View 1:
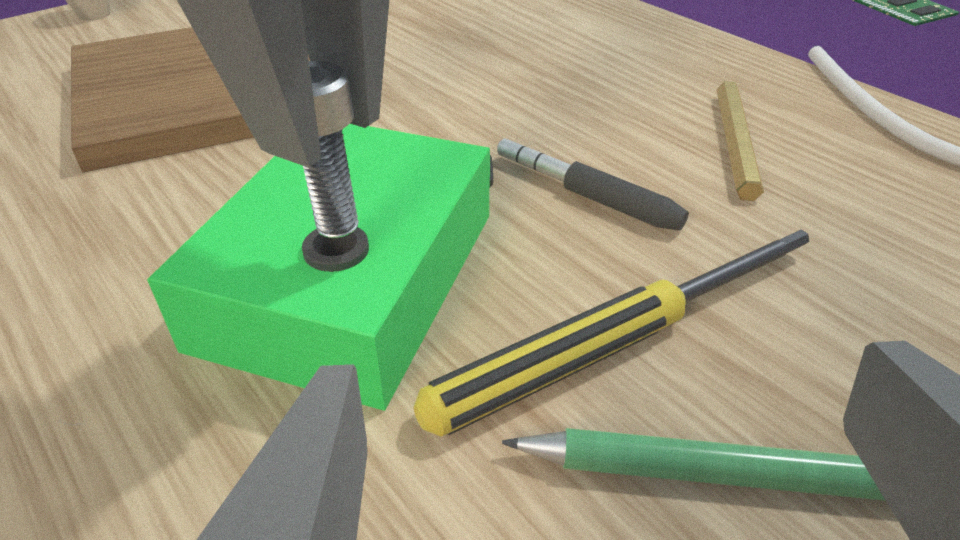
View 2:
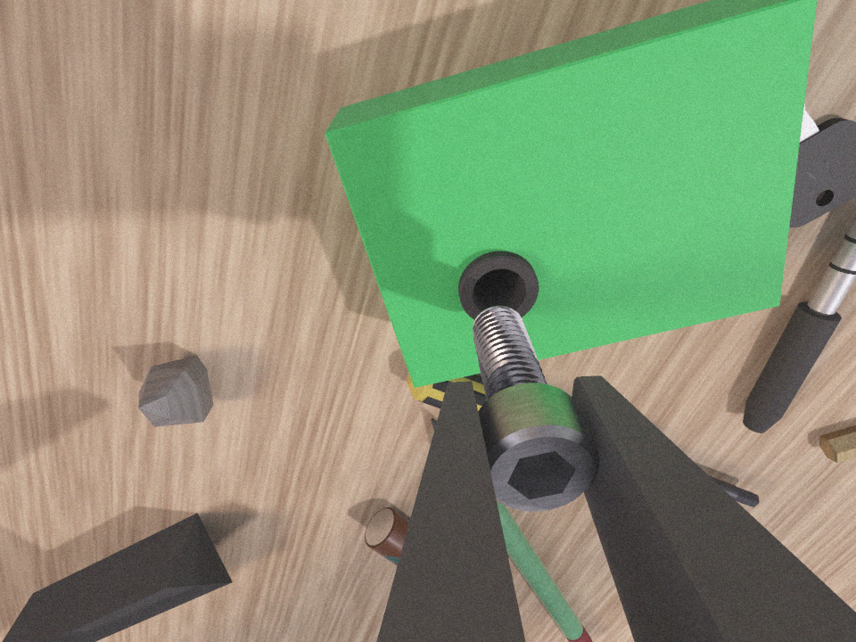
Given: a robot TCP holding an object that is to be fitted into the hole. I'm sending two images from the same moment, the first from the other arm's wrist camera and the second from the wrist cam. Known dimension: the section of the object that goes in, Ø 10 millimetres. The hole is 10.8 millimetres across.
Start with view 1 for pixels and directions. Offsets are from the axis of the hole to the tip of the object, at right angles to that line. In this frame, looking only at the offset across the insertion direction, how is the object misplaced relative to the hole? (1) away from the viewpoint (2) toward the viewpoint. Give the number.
2
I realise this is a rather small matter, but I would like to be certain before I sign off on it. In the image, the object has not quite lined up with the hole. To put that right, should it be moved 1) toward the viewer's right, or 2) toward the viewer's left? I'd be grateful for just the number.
2
